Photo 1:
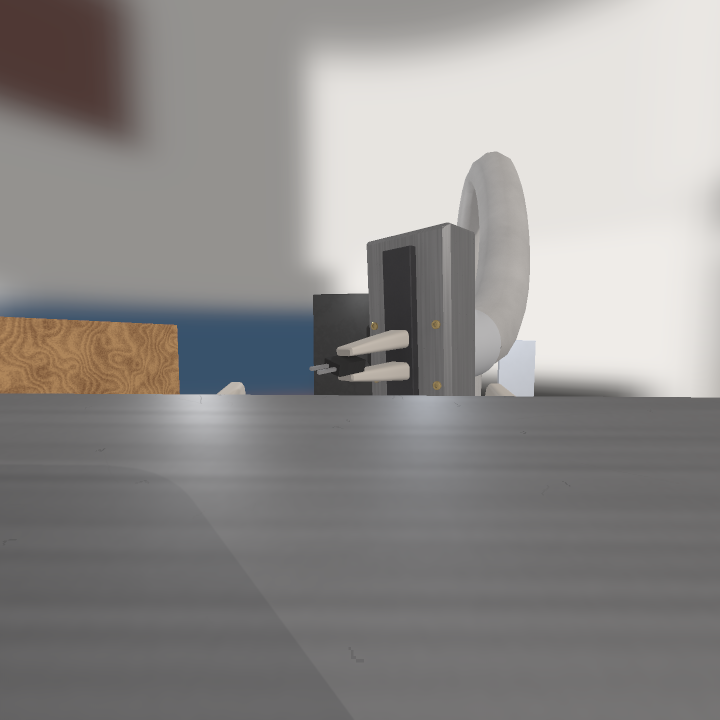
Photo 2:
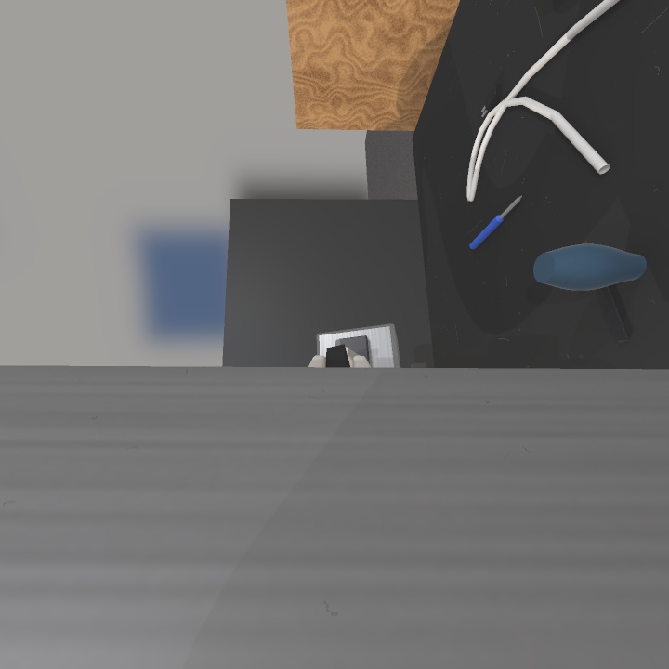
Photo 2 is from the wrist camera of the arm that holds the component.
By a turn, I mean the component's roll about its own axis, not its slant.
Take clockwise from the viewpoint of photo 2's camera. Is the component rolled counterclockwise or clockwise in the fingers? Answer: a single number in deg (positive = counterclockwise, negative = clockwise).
15
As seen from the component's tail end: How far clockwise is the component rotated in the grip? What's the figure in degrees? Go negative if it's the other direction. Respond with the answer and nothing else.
-15
